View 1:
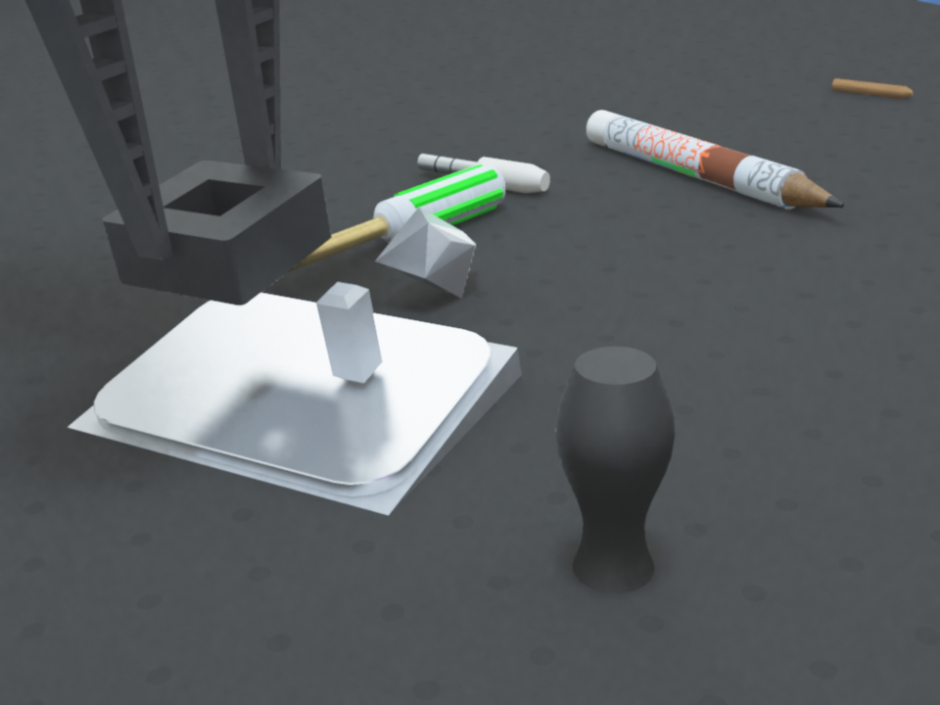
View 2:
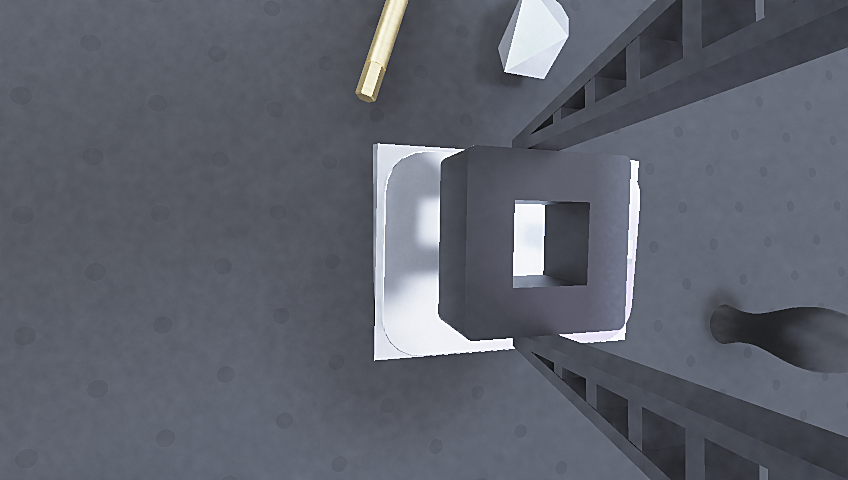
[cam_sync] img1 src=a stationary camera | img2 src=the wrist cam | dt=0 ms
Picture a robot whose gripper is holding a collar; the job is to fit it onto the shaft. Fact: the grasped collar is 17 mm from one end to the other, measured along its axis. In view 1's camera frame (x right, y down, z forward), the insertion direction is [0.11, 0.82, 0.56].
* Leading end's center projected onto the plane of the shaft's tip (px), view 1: (229, 263)
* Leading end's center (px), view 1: (228, 259)
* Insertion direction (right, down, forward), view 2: [-0.28, -0.10, 0.96]
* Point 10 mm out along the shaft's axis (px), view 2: (654, 254)
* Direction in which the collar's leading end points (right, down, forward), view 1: [0.09, 0.85, 0.52]
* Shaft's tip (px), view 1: (340, 289)

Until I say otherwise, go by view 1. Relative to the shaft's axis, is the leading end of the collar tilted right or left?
Left

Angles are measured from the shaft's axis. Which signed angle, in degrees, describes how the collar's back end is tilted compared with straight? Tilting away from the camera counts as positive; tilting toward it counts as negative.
+2°

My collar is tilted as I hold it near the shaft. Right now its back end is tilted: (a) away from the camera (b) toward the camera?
a
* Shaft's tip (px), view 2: (624, 249)
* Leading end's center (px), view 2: (512, 239)
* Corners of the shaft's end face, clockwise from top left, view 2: (617, 240), (633, 240), (631, 258), (616, 258)

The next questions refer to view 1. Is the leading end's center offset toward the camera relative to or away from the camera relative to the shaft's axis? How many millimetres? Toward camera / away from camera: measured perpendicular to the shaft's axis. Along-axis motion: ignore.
Away, 25.3 mm

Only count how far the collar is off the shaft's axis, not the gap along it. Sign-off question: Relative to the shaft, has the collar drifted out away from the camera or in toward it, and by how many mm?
Out away from the camera, 25.3 mm
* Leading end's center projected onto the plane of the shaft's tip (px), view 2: (510, 239)
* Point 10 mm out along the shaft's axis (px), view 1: (332, 251)
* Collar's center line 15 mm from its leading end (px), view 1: (215, 204)

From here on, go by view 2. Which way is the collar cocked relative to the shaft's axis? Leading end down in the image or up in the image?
Down

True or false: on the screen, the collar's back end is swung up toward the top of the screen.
True
